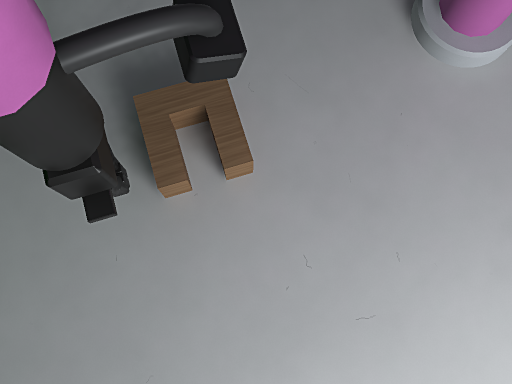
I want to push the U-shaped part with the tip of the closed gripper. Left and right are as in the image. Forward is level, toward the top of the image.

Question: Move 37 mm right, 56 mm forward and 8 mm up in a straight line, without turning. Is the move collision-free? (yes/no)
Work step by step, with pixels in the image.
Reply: Path of the gripper's tip: (117, 181) to (167, 109)
Height above the table: 18 mm to 27 mm
After 28 mm, a finger hits the U-shaped part at (147, 151).
Answer: no
